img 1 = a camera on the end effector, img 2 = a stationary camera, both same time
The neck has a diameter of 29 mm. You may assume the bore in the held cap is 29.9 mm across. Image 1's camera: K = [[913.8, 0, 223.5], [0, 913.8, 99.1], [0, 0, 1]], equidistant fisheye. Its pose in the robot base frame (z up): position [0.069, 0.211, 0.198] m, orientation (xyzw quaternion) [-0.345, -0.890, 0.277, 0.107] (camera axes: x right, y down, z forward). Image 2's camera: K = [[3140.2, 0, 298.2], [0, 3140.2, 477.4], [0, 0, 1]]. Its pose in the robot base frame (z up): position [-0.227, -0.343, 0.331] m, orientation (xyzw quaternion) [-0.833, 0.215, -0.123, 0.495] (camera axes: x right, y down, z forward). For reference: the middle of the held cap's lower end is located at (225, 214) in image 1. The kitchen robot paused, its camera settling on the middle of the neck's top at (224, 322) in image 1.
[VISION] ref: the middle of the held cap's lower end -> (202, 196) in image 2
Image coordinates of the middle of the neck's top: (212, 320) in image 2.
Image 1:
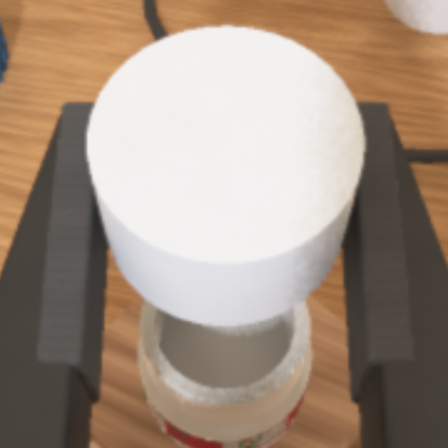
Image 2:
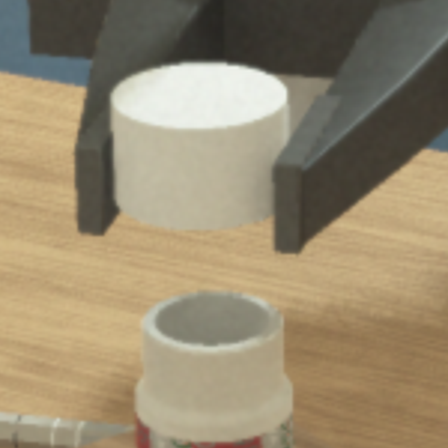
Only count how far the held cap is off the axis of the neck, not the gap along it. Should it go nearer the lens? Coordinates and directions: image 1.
Yes
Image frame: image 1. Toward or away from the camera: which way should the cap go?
Toward the camera
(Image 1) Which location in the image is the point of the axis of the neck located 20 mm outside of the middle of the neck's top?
(225, 275)
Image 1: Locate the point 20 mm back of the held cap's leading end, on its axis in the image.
(225, 141)
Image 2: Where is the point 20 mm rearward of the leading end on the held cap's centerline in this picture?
(199, 101)
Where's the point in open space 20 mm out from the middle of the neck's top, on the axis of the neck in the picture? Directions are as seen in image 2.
(210, 230)
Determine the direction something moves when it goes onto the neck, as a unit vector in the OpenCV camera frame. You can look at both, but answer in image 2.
[0.01, 0.88, 0.48]
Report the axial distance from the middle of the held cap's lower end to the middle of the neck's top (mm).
29.6 mm
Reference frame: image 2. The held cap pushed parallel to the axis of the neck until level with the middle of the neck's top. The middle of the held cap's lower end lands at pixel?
(205, 331)
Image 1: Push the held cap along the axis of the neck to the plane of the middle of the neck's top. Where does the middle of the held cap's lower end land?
(224, 293)
